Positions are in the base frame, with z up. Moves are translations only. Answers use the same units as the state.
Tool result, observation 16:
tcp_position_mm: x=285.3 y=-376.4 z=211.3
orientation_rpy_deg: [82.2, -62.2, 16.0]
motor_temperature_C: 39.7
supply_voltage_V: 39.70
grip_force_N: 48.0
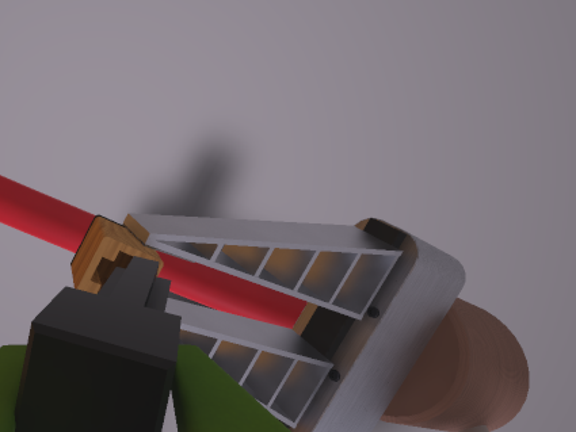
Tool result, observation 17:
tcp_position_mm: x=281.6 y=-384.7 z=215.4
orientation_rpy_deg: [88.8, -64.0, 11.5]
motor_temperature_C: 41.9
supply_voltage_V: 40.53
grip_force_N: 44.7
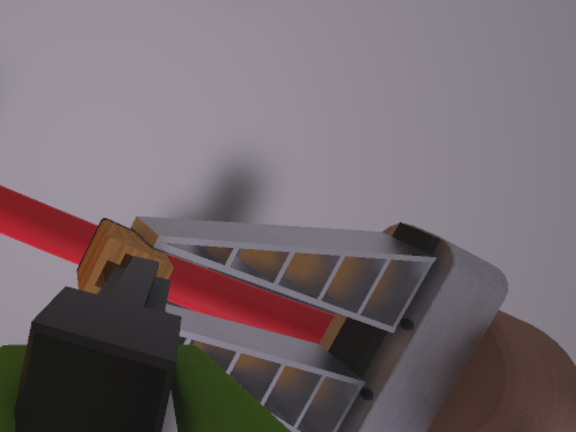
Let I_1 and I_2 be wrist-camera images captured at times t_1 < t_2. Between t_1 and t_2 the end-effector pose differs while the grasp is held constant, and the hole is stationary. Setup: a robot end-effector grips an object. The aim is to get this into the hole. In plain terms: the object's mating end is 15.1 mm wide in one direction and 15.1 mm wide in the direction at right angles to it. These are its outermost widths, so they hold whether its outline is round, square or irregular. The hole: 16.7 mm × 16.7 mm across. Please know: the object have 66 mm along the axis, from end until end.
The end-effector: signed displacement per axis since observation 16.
x=-3.7 y=-8.3 z=4.1
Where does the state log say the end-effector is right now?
x=281.6 y=-384.7 z=215.4
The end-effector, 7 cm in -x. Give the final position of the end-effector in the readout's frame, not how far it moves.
x=211.6 y=-384.7 z=215.4
